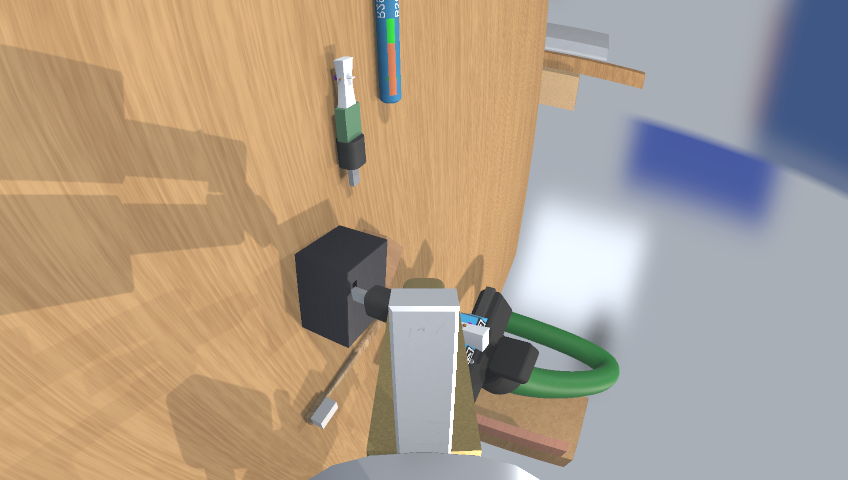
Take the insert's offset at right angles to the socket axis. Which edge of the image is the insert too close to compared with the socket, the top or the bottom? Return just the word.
bottom

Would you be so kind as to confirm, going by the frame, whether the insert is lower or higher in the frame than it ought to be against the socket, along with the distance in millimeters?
Lower, 3 mm

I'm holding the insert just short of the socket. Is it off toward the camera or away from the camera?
It's off toward the camera.

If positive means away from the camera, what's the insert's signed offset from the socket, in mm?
-3 mm

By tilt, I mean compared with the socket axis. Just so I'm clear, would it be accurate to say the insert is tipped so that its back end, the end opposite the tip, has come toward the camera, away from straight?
Yes
